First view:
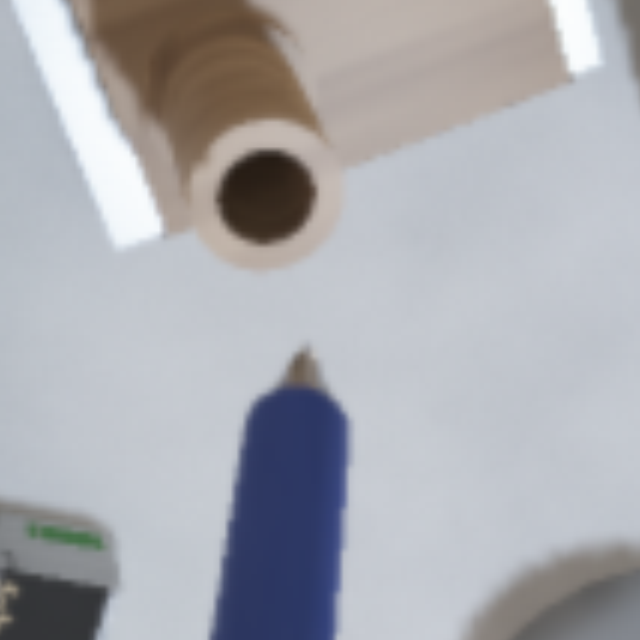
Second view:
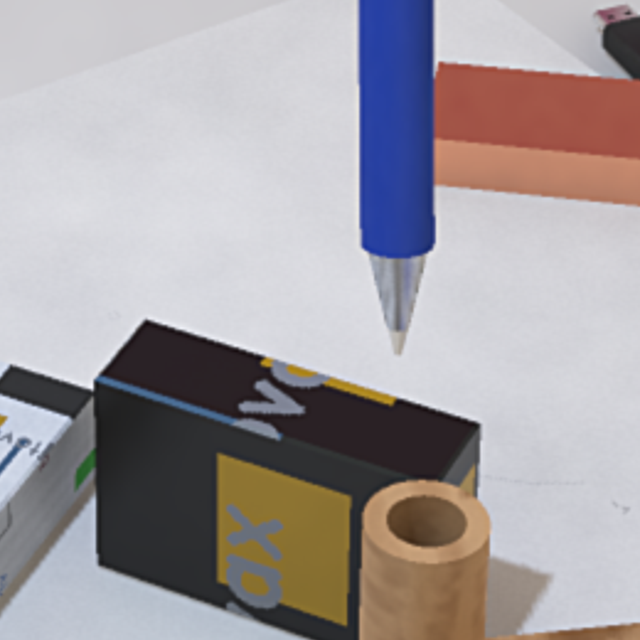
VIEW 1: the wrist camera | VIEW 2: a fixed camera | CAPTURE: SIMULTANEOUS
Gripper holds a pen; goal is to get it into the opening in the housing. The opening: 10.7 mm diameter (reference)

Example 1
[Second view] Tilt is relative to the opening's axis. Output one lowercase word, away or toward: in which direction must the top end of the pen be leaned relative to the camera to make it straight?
toward
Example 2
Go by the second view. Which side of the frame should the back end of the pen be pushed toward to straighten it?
Right
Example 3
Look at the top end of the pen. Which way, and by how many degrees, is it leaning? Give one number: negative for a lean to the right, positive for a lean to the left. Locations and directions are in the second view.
+2°
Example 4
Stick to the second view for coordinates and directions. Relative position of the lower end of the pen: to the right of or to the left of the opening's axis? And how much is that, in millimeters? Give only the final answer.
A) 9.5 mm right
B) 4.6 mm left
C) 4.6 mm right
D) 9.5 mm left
B
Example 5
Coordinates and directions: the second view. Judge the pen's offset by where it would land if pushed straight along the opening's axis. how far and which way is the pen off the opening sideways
4.6 mm left
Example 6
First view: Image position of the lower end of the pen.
[306, 347]
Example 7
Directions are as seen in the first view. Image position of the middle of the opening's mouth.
[266, 197]
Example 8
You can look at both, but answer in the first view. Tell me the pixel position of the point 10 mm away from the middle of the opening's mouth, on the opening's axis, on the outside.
[279, 232]
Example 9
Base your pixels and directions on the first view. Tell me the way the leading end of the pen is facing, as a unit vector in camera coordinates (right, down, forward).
[0.09, -0.57, 0.82]
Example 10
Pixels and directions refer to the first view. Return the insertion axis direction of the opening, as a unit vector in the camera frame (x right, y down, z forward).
[-0.12, -0.52, 0.85]
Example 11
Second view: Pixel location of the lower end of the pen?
[398, 354]
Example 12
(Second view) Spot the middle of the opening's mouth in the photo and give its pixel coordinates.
[426, 521]
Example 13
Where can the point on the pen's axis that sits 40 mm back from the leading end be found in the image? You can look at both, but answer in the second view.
[396, 69]
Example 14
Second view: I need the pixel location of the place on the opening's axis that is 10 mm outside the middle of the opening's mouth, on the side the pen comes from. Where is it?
[429, 463]
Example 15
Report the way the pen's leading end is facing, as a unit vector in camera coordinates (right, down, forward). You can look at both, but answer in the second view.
[0.07, 0.94, 0.33]
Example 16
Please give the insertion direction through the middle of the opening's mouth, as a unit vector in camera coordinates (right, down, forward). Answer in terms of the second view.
[0.07, 0.85, 0.52]
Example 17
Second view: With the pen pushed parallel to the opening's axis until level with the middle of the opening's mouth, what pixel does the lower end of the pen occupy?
[392, 517]
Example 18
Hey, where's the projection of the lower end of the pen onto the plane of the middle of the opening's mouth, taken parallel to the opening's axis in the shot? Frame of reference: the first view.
[267, 237]
